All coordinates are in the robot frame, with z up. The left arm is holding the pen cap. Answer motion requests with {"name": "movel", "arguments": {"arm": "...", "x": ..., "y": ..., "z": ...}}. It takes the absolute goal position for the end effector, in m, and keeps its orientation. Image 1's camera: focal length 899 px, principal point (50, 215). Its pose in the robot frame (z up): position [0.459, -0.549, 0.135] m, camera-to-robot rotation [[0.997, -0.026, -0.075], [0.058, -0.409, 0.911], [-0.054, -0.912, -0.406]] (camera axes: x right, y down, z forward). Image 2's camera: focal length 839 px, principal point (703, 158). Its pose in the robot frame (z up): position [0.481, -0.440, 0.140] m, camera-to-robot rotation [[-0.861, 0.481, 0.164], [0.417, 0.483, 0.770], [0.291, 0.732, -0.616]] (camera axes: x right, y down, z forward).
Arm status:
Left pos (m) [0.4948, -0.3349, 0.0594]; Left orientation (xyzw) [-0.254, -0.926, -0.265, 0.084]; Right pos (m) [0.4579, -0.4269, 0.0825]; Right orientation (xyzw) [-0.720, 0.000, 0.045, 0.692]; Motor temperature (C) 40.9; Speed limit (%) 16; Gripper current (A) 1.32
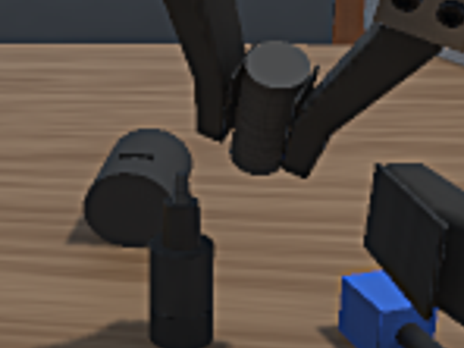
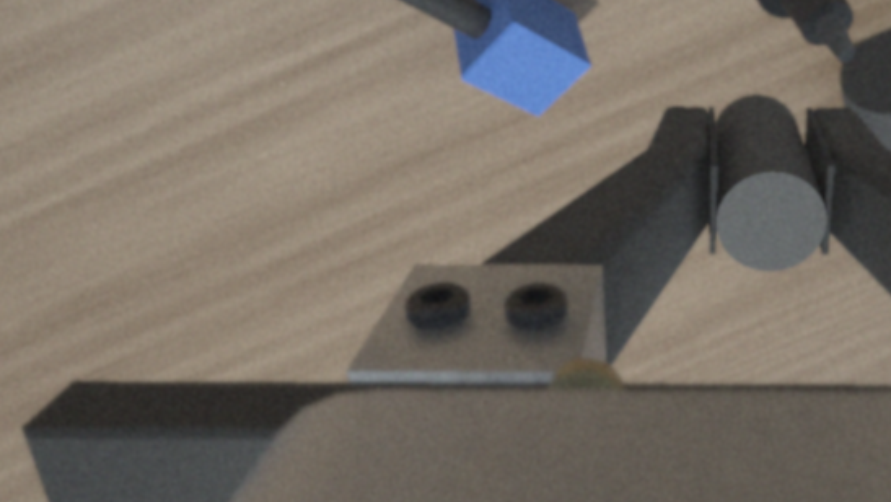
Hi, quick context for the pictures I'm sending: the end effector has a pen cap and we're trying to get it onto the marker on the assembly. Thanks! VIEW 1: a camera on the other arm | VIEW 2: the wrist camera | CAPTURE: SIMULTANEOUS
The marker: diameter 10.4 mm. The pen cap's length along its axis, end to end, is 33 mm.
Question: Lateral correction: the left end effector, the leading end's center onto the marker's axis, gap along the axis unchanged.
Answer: {"name": "movel", "arguments": {"arm": "left", "x": 0.4753, "y": -0.3368, "z": 0.0594}}
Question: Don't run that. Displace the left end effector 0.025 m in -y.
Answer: {"name": "movel", "arguments": {"arm": "left", "x": 0.4948, "y": -0.3599, "z": 0.0594}}
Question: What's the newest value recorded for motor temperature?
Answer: 40.9 C
